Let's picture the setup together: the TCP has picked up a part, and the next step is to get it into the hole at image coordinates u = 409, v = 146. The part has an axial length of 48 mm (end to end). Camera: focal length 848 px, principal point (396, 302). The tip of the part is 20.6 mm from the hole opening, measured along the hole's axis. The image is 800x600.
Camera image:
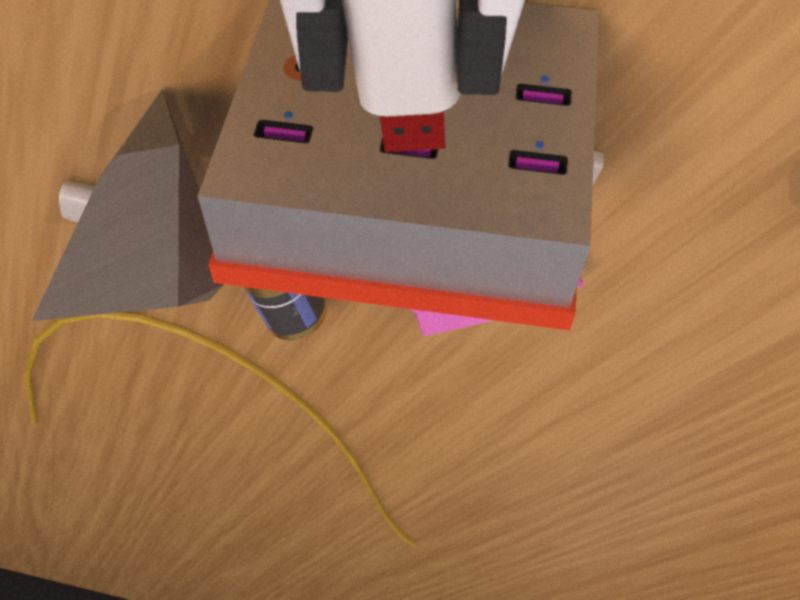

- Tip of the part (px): (415, 142)
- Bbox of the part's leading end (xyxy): [384, 133, 445, 152]
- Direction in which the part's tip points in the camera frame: [0.10, 0.56, 0.82]
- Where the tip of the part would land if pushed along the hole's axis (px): (412, 209)
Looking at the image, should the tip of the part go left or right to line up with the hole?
Left
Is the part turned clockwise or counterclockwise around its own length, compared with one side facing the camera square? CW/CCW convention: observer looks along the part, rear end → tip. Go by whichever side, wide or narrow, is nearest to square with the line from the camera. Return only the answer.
Clockwise
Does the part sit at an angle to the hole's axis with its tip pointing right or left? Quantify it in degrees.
7° right
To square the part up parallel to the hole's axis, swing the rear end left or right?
Right
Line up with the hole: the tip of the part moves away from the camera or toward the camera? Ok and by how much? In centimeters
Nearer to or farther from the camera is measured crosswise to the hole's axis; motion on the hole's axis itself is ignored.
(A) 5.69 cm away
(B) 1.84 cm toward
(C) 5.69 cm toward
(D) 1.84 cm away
D
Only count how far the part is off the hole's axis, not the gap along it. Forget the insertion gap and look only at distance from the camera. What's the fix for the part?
Move it away from the camera.
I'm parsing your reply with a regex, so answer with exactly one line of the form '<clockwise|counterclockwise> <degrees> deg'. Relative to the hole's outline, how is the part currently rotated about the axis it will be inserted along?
counterclockwise 7 deg
